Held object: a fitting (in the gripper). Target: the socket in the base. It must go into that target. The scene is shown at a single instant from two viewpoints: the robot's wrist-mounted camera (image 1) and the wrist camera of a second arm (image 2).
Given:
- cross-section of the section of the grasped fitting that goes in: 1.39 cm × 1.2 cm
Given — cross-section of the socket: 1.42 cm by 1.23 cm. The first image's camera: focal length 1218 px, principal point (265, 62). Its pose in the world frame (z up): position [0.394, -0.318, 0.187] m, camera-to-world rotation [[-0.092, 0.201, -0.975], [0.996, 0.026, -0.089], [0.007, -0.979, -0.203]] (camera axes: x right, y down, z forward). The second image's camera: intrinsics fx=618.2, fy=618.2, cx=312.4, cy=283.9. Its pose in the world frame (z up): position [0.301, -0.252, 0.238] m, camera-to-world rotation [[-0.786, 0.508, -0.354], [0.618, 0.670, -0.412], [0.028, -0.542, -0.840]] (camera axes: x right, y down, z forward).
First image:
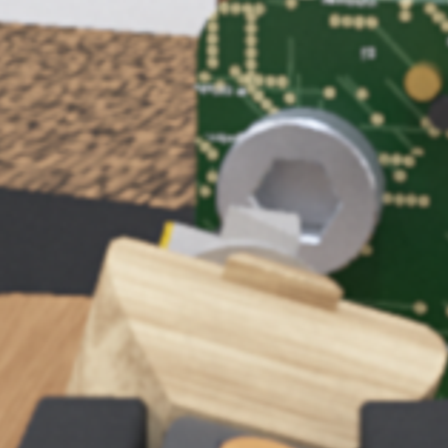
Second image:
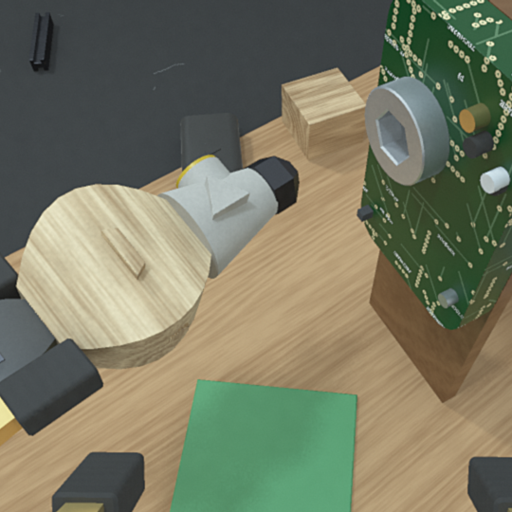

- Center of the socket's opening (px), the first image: (295, 200)
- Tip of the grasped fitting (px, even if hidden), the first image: (250, 249)
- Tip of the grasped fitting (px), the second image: (291, 172)
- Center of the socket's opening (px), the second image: (391, 137)
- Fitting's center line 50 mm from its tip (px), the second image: (109, 284)
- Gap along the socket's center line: 30 mm
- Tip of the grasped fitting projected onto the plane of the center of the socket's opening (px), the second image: (393, 130)
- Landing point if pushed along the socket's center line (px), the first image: (295, 185)
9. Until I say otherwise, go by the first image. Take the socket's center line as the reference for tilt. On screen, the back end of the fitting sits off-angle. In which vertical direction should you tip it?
Down
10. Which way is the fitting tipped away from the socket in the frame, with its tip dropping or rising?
dropping
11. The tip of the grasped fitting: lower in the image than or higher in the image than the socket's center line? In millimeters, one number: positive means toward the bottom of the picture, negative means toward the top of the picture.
-2
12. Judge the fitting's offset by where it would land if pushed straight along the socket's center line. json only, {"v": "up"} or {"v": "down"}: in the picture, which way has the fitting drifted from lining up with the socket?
{"v": "up"}
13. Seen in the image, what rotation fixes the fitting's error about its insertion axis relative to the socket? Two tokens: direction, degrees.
anticlockwise 16
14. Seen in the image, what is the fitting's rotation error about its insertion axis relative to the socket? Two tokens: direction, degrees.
clockwise 16
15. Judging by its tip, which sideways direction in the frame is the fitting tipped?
Left
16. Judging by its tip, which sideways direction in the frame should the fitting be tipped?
Right
